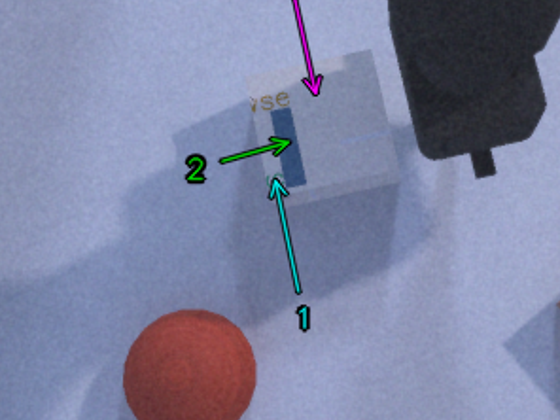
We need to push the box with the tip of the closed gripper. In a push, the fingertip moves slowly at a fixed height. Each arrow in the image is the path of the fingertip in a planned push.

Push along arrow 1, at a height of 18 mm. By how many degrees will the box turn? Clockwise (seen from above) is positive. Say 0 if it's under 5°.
17
